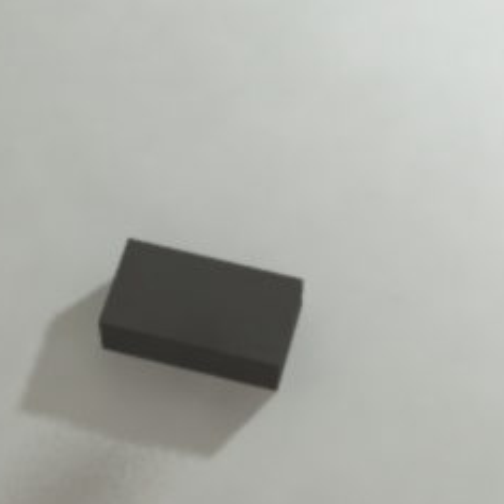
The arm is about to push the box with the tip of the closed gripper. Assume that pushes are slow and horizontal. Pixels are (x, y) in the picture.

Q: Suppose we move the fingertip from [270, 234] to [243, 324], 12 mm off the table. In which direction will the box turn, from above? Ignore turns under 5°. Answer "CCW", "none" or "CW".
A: CW
